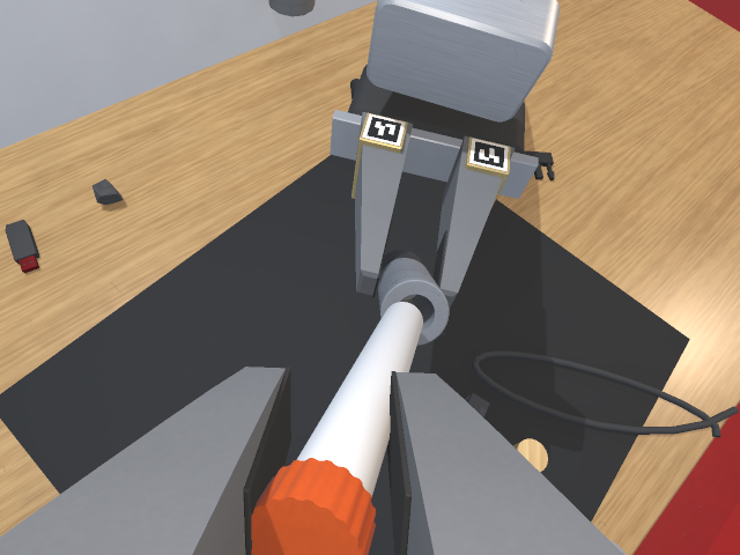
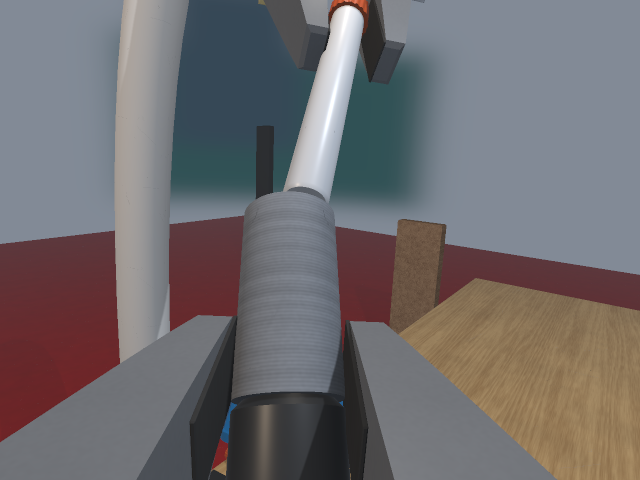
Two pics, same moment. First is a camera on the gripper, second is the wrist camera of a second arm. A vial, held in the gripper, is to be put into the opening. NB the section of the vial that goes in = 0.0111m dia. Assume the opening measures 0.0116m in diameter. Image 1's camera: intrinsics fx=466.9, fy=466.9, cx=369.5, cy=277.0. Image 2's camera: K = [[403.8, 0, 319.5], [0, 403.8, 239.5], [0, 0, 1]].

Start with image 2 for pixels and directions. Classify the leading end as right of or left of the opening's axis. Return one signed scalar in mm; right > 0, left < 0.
3.5
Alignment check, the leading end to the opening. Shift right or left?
left
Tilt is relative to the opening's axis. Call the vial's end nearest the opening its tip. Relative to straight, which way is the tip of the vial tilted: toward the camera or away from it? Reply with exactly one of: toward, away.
toward
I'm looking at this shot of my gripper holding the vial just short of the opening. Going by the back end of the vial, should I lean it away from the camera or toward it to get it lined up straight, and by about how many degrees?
Toward the camera, 3.2°
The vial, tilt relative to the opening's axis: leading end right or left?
left
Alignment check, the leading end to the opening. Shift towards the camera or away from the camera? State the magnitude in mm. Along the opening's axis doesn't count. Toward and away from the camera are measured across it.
towards, 1.2 mm
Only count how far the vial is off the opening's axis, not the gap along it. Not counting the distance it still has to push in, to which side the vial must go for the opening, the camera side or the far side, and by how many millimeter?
To the camera side, 1.2 mm.
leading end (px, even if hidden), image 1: x=403, y=320
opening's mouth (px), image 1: x=415, y=313
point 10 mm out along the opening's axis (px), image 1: x=418, y=324
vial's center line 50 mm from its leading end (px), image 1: x=366, y=403
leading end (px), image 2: x=305, y=200
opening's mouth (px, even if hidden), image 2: x=289, y=216
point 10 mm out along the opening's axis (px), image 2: x=289, y=181
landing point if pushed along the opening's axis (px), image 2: x=305, y=219
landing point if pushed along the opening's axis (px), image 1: x=402, y=314
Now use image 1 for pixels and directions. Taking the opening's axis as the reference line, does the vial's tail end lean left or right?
left
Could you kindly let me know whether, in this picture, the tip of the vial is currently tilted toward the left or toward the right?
The tip is tilted toward the right.
